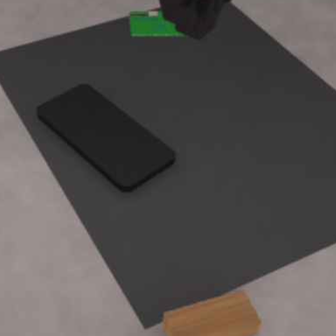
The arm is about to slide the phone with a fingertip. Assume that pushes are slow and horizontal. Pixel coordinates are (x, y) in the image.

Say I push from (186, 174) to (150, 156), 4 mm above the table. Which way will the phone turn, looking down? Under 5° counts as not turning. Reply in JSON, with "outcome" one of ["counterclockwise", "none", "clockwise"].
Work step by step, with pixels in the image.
In the image, it goes mostly left.
The center of mass is at (103, 133).
The push's line passes through the center of mass.
Pushing left, through the center of mass, slides it with almost no turn.
Answer: {"outcome": "none"}
